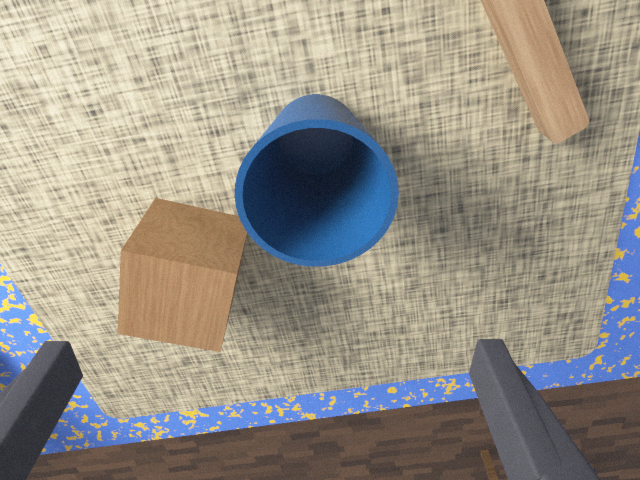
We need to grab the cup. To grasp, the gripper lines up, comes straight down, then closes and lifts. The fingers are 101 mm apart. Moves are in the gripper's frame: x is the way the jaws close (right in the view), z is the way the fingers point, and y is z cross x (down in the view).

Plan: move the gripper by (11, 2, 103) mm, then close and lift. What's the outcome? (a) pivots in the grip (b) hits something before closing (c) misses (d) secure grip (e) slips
d

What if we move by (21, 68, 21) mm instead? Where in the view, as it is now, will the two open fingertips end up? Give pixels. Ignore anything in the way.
(208, 445) and (477, 443)

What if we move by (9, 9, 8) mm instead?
(132, 357) and (490, 355)

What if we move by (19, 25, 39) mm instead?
(198, 324) and (479, 323)
